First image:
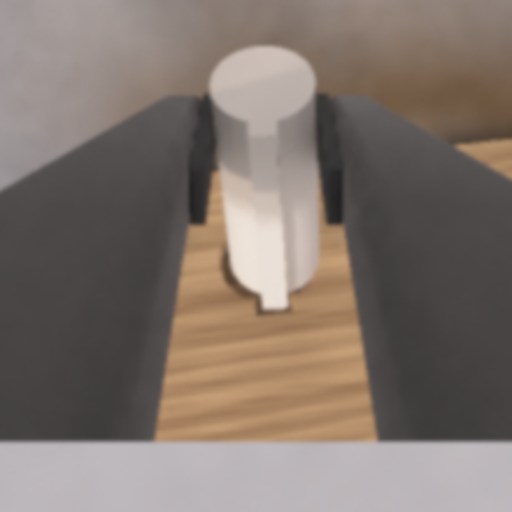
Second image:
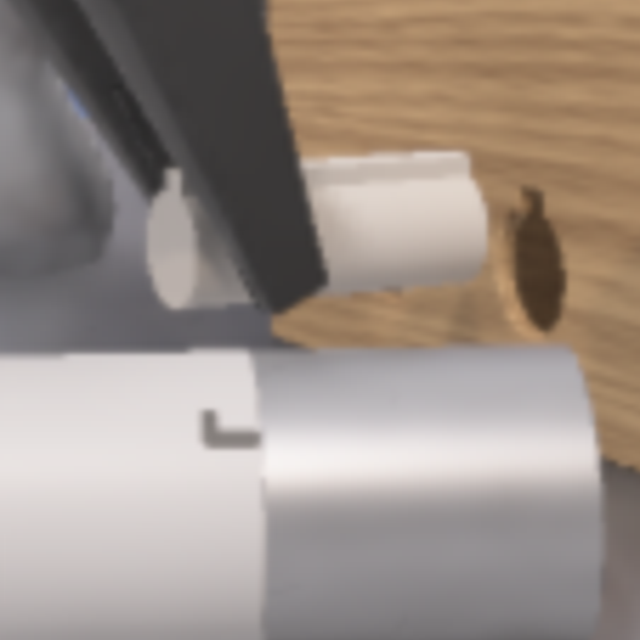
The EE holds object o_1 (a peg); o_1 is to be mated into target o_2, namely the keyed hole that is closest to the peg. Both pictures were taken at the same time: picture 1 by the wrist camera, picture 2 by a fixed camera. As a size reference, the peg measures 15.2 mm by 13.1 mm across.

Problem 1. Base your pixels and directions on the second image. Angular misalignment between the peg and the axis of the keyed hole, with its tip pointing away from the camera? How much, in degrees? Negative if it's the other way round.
1
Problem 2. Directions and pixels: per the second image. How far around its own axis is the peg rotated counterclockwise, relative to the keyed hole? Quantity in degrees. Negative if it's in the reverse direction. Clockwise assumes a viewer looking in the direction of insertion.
-7
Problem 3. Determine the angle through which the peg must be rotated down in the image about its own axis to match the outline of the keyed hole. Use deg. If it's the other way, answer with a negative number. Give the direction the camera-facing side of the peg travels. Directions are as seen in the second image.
-7
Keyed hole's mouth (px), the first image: [267, 258]
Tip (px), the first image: [274, 255]
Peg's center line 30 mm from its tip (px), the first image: [264, 117]
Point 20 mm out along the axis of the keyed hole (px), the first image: [264, 177]
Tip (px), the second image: [458, 226]
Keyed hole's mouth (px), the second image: [529, 272]
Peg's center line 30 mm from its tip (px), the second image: [223, 245]
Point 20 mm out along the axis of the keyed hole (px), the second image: [376, 284]
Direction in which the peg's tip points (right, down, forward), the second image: [0.91, -0.02, 0.41]
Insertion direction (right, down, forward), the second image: [0.92, -0.02, 0.39]
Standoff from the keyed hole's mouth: 9.1 mm
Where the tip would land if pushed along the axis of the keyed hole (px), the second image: [526, 221]
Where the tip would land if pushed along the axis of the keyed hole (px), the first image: [275, 290]
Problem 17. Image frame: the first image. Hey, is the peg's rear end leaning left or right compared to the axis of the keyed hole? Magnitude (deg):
Left, 1°
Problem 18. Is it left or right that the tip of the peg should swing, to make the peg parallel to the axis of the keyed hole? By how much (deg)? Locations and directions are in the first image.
Left, 1°
